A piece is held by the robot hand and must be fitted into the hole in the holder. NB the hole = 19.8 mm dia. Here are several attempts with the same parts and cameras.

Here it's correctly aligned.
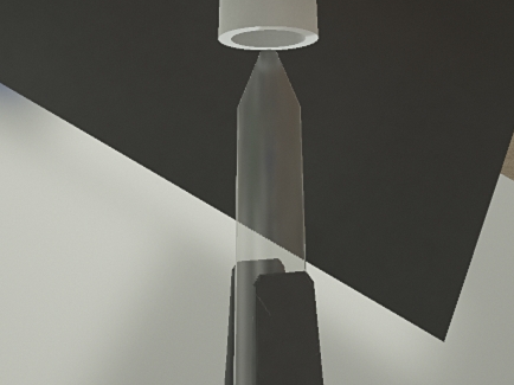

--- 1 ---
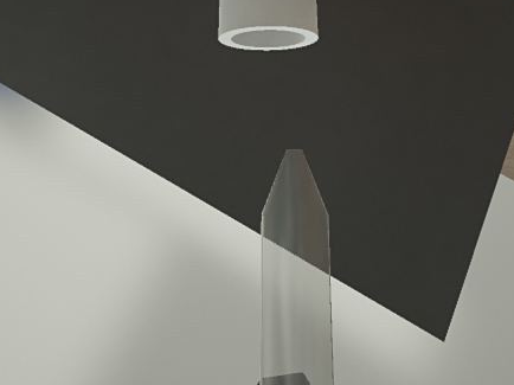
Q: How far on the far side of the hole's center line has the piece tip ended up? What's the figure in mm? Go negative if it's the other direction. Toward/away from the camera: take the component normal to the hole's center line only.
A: 2.1
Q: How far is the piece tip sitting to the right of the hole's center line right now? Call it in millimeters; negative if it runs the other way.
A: 6.0
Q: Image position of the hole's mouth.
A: [268, 39]

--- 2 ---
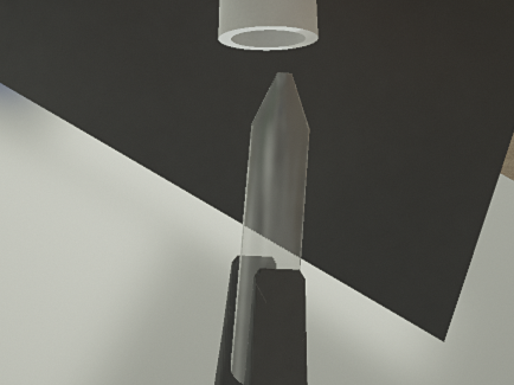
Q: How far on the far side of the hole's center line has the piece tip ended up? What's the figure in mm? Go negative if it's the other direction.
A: 9.6
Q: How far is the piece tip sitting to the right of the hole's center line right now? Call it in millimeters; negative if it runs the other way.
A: 4.2
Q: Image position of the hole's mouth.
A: [268, 39]

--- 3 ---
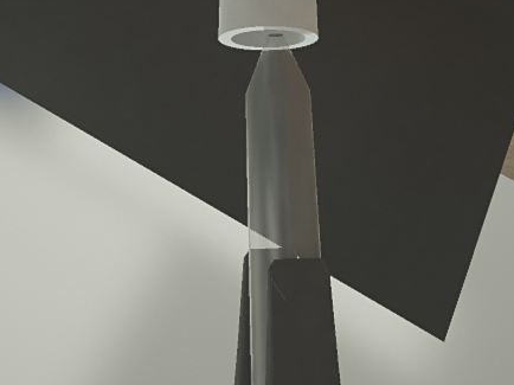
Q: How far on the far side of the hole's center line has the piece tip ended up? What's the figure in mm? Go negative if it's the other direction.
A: -5.4
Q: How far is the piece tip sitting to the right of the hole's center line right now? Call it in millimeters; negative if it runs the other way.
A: 1.9
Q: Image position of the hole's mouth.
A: [268, 39]

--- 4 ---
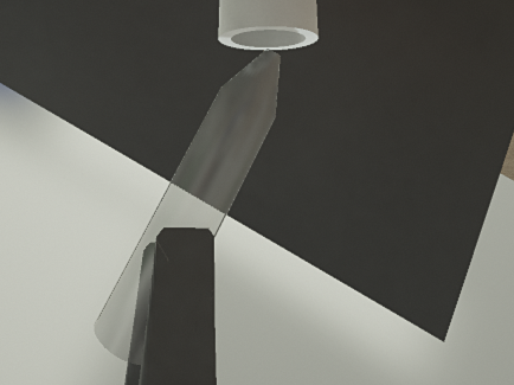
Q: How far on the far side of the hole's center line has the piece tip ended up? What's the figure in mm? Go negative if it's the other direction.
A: 1.8
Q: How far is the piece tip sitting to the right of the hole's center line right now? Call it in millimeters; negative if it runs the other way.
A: 1.4
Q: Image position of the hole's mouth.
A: [268, 39]

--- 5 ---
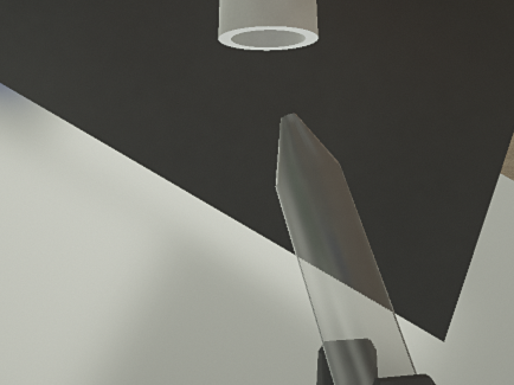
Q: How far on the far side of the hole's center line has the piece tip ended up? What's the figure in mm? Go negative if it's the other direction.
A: -0.6
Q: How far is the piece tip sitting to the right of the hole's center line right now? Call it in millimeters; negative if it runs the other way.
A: 4.7
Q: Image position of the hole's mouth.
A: [268, 39]
